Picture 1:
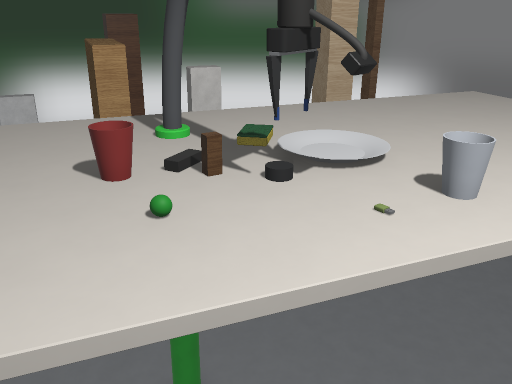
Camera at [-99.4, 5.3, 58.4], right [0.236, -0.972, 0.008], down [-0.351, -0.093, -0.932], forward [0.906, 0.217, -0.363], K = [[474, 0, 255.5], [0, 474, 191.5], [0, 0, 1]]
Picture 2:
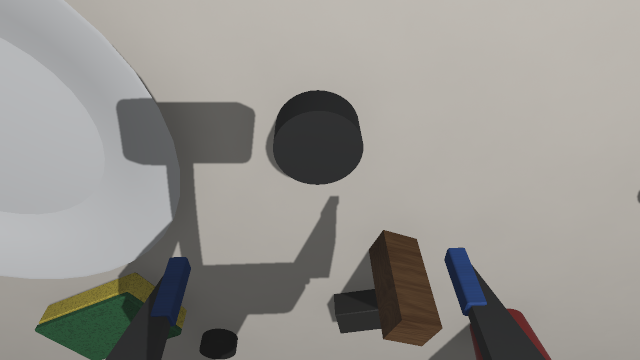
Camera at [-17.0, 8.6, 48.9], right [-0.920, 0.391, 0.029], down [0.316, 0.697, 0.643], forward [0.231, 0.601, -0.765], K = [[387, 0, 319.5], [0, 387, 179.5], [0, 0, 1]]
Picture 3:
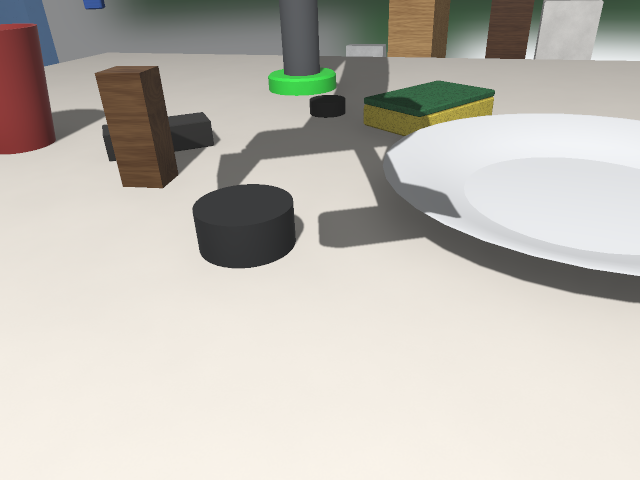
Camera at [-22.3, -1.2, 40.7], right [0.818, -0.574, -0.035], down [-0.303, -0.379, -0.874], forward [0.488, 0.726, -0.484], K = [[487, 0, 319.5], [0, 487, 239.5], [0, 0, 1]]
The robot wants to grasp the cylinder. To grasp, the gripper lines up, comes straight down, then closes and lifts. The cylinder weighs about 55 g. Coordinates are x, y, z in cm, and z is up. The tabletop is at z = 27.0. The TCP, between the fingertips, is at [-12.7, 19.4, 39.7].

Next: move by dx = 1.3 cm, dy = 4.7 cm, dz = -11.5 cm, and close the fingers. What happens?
It slips out as the fingers close.

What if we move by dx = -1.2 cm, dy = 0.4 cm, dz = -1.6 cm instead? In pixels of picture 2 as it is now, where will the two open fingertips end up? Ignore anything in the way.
[229, 229] and [464, 221]

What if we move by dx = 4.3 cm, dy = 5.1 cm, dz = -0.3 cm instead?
[179, 340] and [377, 333]

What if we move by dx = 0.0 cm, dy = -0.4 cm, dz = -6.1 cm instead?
[213, 157] and [409, 151]

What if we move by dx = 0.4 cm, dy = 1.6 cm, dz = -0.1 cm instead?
[206, 285] and [443, 277]
